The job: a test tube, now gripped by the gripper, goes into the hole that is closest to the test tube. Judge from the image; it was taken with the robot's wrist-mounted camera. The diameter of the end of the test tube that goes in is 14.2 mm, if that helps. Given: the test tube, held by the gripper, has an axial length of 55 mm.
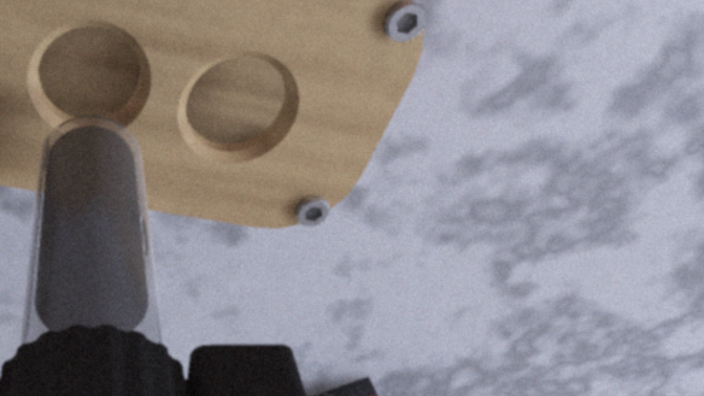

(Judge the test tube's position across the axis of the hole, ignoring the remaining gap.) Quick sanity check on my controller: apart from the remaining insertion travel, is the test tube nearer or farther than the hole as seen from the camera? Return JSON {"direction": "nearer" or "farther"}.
{"direction": "farther"}
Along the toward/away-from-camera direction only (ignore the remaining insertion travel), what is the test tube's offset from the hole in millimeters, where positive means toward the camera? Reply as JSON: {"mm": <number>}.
{"mm": -6.0}
